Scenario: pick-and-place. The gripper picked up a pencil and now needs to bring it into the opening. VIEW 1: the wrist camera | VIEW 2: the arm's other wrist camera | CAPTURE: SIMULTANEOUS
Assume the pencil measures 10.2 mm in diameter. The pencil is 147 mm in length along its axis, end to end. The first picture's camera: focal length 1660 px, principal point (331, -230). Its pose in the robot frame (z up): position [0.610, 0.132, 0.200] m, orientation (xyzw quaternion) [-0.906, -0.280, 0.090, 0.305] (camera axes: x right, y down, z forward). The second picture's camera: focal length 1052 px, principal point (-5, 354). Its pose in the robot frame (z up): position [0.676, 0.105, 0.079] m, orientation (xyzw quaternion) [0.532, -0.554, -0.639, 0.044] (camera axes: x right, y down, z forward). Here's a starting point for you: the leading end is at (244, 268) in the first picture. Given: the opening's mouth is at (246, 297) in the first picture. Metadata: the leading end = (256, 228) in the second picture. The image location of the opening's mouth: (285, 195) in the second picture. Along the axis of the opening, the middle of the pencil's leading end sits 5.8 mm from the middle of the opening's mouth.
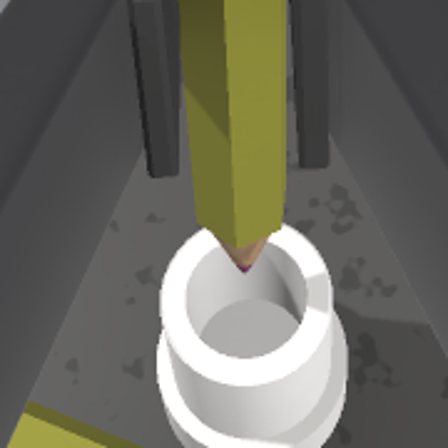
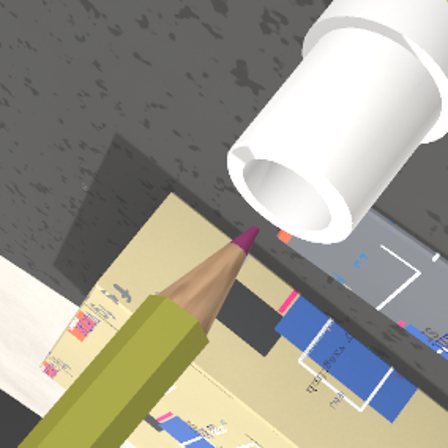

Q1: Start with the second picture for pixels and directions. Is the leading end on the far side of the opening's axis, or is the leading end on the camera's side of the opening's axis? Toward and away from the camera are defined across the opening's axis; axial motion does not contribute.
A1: far side
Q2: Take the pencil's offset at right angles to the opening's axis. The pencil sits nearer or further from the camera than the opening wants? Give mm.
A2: Further, 1.1 mm.
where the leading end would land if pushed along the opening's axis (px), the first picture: (246, 287)
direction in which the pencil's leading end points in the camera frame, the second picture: [0.66, -0.74, 0.13]
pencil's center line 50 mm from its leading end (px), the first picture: (234, 36)
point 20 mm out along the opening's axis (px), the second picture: (198, 305)
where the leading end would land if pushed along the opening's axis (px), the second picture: (281, 196)
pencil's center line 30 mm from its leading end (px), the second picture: (115, 392)
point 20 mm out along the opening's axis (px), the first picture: (239, 230)
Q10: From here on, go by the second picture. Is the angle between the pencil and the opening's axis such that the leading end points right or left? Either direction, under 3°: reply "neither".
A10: neither
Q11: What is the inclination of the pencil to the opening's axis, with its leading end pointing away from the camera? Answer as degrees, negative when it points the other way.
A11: -3
